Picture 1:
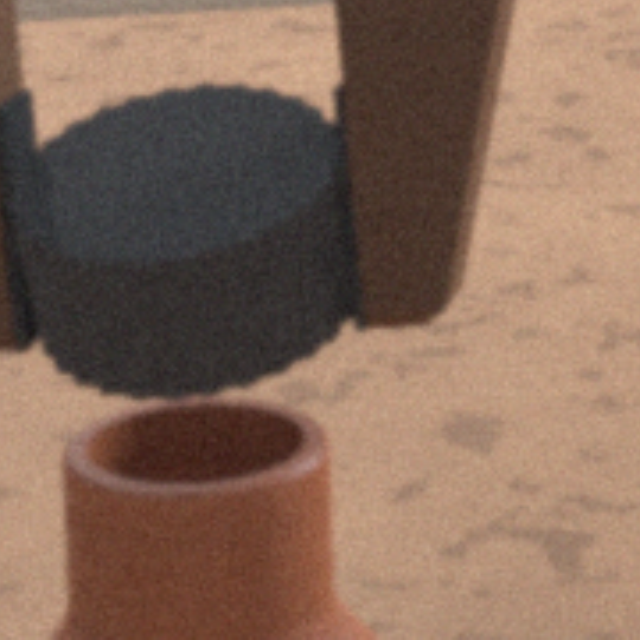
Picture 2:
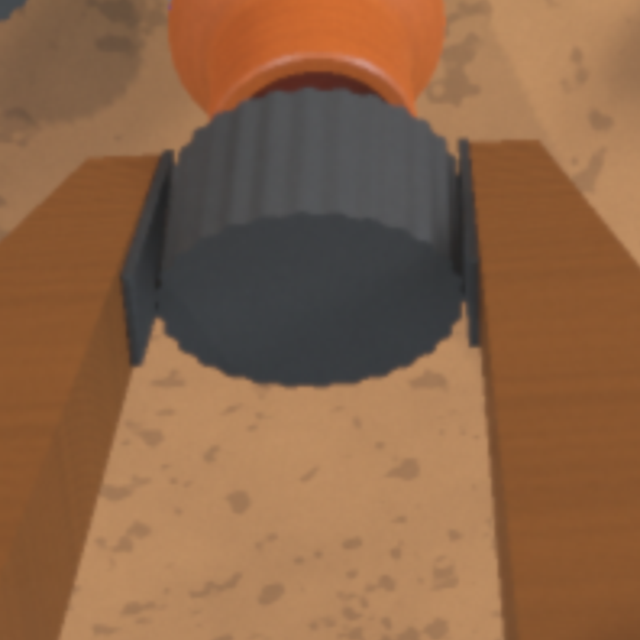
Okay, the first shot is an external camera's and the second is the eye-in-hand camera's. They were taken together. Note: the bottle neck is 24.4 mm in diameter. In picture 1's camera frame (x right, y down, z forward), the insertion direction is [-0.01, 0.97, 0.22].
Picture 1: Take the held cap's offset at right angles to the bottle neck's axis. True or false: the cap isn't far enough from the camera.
False

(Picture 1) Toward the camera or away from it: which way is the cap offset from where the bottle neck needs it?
Away

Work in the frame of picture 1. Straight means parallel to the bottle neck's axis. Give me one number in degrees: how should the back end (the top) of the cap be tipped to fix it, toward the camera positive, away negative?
-14°

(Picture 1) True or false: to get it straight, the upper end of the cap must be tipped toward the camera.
False

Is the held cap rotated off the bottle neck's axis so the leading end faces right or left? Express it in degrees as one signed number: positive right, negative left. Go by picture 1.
8

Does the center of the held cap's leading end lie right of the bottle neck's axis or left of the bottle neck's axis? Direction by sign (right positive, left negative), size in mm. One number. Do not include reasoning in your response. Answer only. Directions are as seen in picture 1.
1.0
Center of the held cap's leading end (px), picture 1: [203, 304]
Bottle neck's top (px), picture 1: [196, 443]
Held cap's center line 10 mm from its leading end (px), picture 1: [185, 215]
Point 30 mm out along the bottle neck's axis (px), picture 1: [186, 134]
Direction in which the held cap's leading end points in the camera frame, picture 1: [0.07, 0.88, 0.47]
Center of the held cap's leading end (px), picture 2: [318, 183]
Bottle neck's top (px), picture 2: [314, 145]
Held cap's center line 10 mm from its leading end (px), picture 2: [314, 264]
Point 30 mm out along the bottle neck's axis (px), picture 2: [323, 328]
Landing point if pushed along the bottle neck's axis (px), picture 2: [314, 118]
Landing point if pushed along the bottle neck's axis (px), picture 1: [207, 428]

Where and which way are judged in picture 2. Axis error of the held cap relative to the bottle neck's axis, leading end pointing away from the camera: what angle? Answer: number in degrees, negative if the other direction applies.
-15

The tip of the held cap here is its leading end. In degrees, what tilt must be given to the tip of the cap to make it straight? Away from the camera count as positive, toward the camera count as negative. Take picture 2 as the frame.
+15°

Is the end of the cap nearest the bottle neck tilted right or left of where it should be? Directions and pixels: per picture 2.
right

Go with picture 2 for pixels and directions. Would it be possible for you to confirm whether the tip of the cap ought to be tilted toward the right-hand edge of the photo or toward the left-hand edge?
It ought to be tilted toward the left-hand edge.
